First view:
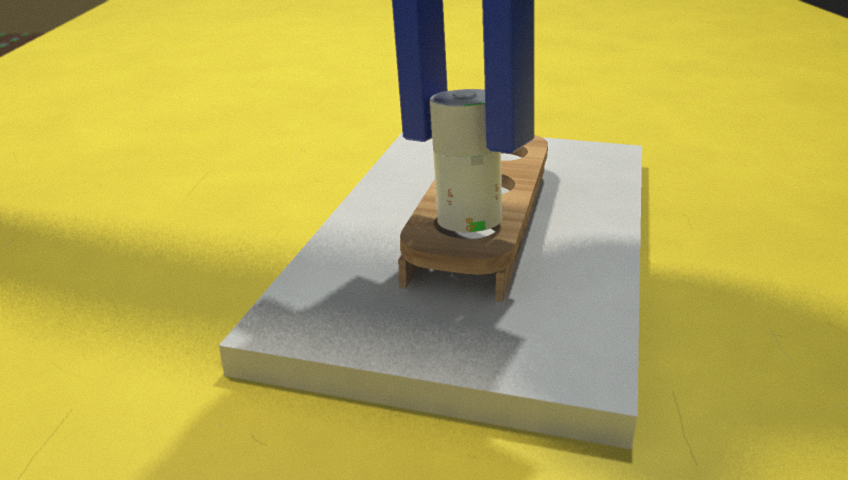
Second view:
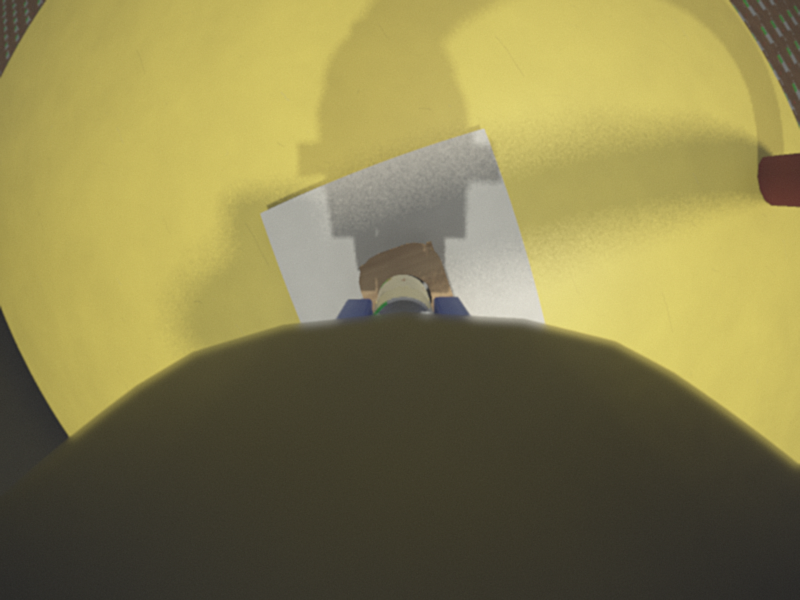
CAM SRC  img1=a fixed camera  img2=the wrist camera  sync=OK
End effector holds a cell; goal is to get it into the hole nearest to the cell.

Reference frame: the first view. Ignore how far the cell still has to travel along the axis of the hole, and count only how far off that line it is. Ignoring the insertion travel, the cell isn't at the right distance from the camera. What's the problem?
It's too close to the camera.
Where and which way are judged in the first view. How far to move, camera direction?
1.6 mm away from the camera.
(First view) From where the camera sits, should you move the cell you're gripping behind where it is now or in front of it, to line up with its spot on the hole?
Behind
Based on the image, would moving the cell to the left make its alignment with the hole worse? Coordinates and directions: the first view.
No
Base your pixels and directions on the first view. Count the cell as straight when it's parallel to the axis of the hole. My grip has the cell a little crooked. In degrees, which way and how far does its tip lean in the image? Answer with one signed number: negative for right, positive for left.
-4°
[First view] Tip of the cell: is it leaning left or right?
Right.
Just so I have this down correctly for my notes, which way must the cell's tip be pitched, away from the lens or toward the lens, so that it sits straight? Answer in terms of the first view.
Away
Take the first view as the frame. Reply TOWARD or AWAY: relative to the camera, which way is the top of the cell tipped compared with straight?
AWAY
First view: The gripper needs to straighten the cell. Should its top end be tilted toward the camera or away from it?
toward
